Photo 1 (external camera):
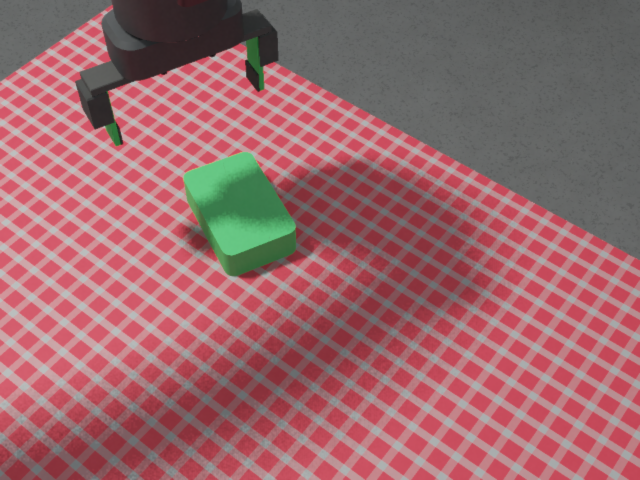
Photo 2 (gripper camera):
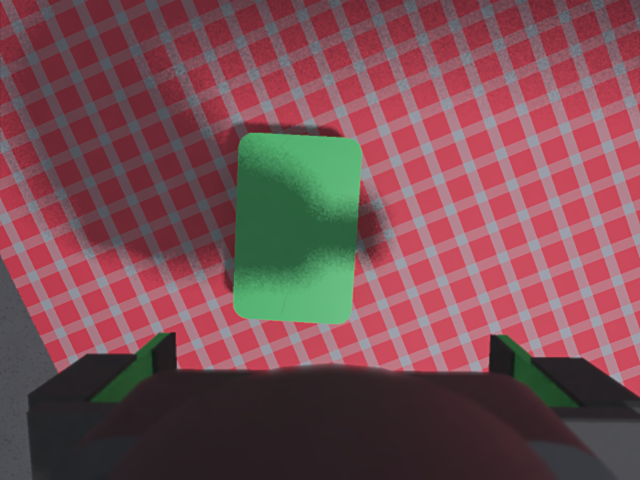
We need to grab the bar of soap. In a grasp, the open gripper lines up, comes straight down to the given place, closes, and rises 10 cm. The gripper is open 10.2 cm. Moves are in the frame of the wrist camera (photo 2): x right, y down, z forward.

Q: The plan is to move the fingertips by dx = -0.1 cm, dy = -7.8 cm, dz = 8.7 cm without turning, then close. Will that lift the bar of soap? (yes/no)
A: yes

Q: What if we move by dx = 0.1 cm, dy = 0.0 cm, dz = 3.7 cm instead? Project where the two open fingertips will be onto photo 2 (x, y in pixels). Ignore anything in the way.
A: (208, 335) and (458, 337)

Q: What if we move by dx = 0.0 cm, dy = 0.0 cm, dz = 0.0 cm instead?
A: (177, 357) and (488, 360)

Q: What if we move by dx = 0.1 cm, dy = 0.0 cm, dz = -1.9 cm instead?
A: (161, 375) and (517, 378)

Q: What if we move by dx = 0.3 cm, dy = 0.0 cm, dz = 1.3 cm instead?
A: (195, 349) and (482, 351)
